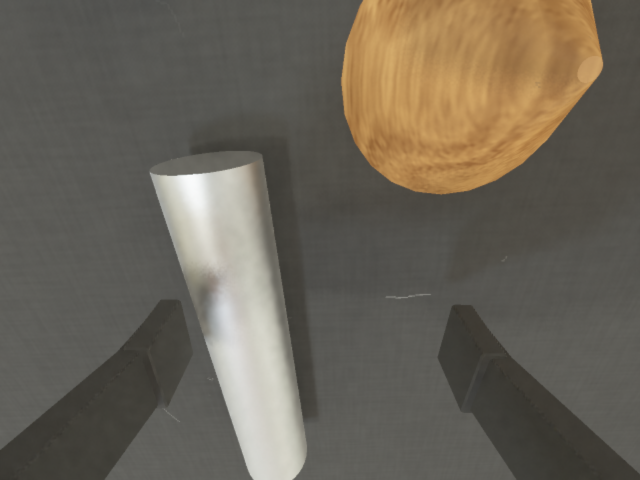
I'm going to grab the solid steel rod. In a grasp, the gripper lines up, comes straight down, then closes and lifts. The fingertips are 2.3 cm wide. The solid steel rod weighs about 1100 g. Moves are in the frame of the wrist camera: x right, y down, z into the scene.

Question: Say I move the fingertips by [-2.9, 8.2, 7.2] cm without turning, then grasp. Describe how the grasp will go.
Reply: It swings in the fingers, since they grip too far from its center of mass.
